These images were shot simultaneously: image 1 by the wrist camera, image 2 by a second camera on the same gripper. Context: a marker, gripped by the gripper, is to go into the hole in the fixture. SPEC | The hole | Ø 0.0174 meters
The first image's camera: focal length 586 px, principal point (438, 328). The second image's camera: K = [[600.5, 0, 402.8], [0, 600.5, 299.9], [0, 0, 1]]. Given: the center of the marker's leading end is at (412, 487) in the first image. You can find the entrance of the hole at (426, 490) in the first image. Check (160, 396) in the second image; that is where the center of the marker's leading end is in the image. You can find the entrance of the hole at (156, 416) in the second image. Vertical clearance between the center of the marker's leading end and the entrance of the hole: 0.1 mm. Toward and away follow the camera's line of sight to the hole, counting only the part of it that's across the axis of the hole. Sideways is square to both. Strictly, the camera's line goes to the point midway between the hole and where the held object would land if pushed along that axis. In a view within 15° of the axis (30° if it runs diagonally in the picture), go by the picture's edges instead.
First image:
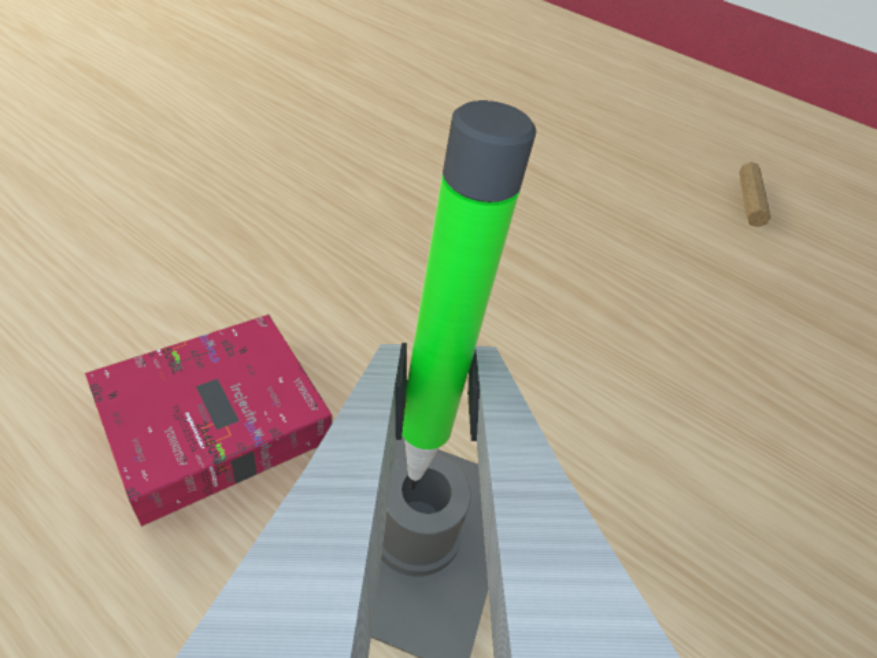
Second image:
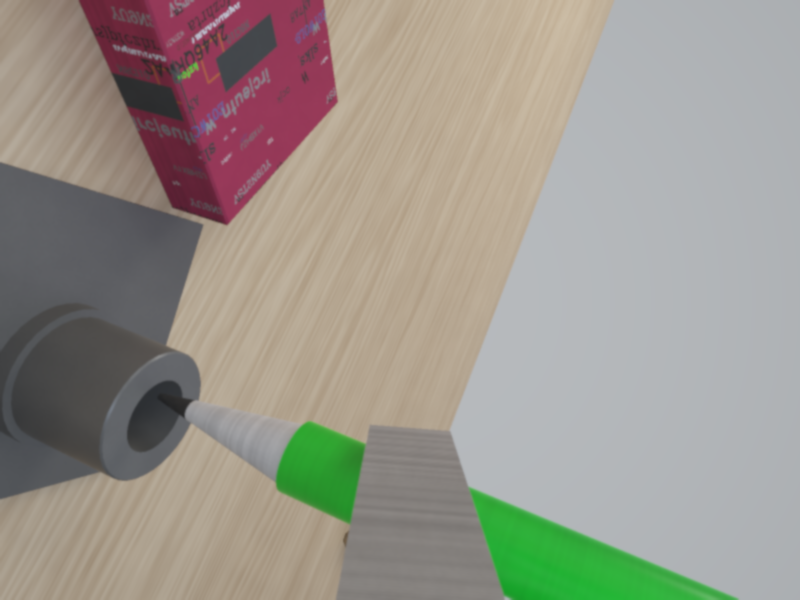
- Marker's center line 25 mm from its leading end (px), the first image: (421, 448)
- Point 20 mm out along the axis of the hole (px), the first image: (434, 459)
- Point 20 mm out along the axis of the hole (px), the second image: (227, 448)
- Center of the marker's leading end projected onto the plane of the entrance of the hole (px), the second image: (159, 396)
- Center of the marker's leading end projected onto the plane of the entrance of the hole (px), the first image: (412, 487)
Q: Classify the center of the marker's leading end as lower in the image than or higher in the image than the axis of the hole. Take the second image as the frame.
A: Higher
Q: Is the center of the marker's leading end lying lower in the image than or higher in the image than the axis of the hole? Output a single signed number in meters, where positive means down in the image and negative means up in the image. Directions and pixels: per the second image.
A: -0.004
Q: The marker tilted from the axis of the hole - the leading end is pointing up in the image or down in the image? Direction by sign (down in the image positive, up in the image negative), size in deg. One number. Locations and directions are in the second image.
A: 0
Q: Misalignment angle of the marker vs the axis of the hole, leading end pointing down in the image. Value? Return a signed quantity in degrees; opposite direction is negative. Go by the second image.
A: 0
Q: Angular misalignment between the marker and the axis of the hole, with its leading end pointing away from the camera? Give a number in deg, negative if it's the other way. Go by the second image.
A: 0
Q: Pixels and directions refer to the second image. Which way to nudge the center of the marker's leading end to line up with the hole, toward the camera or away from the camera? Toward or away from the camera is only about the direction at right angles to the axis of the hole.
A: Away
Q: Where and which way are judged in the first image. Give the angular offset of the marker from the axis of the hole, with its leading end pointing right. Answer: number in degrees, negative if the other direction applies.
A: 0
